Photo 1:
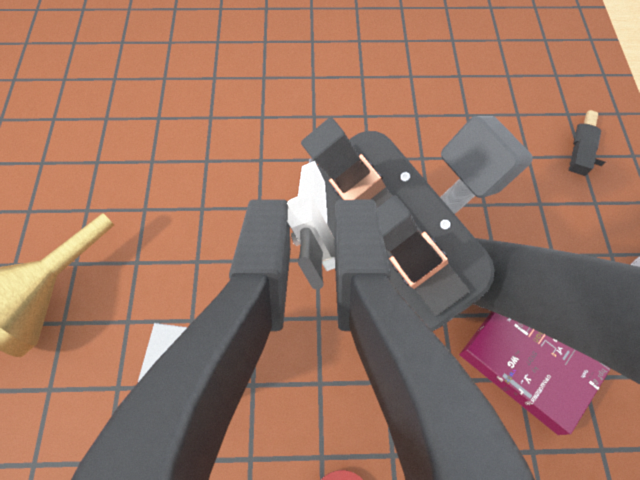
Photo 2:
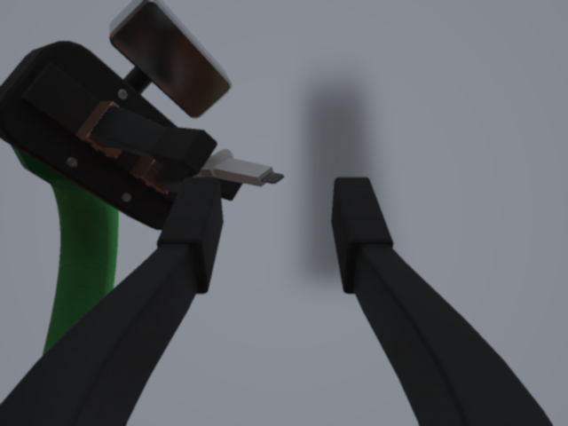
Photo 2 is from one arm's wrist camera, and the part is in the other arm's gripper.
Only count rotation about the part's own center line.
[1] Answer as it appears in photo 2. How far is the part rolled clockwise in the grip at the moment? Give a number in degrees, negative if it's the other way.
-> +24

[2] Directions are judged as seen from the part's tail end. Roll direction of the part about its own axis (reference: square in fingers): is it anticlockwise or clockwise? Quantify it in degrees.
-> 24 degrees anticlockwise

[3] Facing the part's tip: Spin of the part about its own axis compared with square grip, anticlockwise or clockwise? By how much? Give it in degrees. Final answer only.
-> 24 degrees clockwise

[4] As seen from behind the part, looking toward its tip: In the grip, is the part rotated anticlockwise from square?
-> yes
